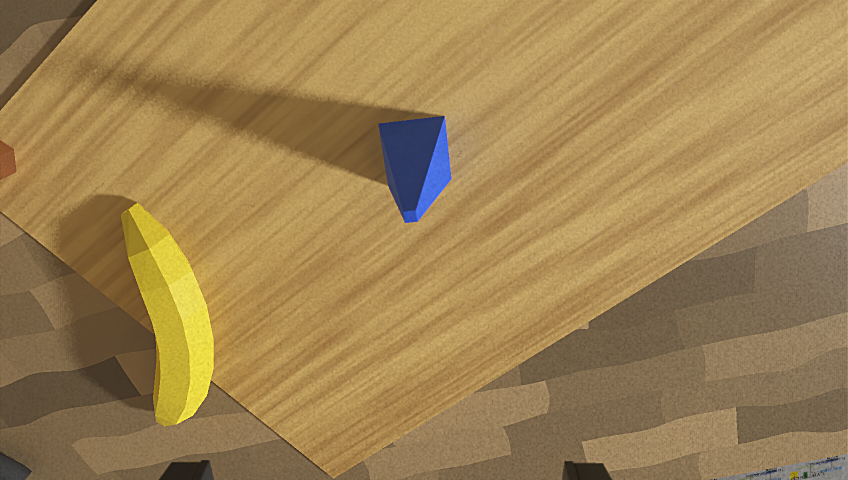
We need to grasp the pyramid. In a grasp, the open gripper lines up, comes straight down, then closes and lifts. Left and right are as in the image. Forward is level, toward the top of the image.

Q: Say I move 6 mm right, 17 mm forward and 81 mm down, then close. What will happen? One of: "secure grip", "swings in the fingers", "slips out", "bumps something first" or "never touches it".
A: never touches it

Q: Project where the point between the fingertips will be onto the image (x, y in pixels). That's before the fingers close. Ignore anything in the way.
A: (420, 241)

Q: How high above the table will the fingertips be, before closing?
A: 78 mm

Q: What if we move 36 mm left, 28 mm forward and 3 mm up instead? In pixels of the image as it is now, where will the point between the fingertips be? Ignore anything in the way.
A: (198, 380)

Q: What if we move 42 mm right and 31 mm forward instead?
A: (594, 362)
